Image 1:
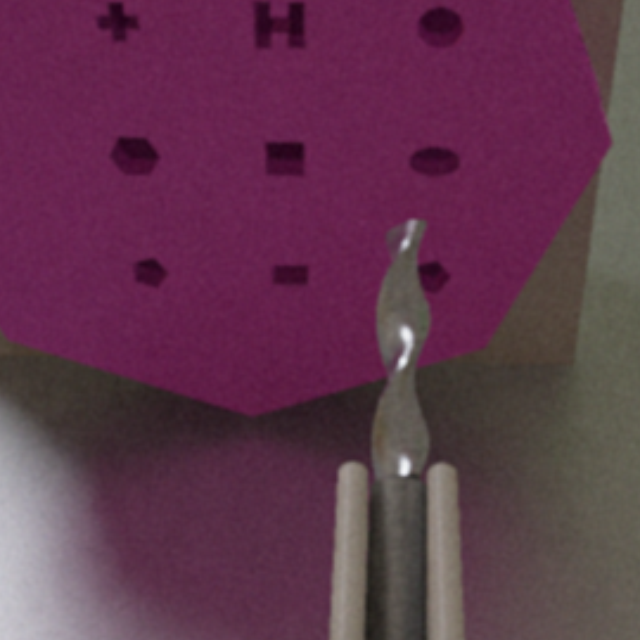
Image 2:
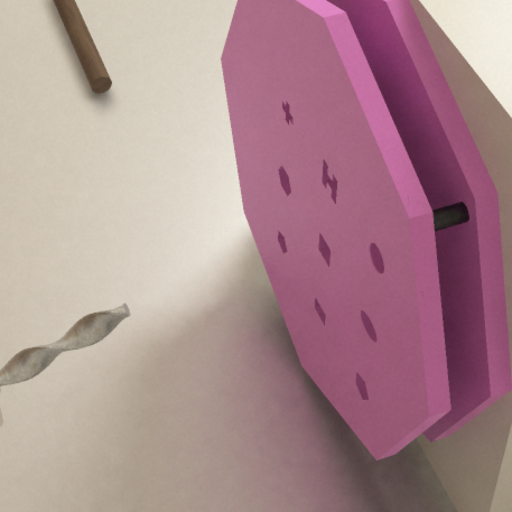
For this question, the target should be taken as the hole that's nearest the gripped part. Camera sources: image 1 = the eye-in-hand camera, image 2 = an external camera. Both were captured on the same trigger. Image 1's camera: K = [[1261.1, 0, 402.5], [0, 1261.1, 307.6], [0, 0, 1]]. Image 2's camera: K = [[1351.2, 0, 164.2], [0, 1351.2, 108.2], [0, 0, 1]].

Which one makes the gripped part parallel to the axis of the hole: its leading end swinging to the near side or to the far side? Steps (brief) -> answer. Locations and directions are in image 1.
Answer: If it were straight, the gripped part would be seen about 35° from end-on
It's seen about 56° from end-on
Its back end leans 56 - 35 = 21° to the far side, so its leading end points to the near side
Final answer: far side
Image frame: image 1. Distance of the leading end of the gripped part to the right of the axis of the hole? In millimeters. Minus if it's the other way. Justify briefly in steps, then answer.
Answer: Leading end at (405, 230), hole at (440, 28)
Gap along the axis ≈ 62.9 mm
Pushed straight in, it lands at (404, 25)
Its miss has a component of 35.5 px left
Scale that way ≈ 5.73 px/mm
Offset = 35.5 / 5.73 = 6.2 mm
Final answer: -6.2
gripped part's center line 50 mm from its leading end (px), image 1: (396, 591)
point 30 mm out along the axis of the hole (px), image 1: (445, 113)
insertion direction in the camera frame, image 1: [0.00, -0.62, 0.79]
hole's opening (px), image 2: (376, 258)
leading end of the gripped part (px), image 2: (127, 309)
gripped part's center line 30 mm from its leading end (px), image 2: (18, 368)
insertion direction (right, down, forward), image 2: [0.94, -0.25, 0.22]
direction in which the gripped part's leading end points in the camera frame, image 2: [0.87, -0.48, -0.05]
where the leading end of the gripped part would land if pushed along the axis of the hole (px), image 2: (365, 239)
